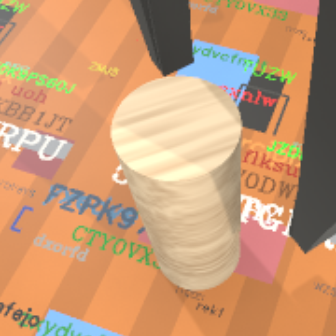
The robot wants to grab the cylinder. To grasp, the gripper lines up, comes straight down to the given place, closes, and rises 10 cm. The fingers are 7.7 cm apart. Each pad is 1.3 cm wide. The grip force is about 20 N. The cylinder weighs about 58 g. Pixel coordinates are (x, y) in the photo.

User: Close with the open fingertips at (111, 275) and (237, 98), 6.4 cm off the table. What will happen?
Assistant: It's held firmly, and lifts cleanly.
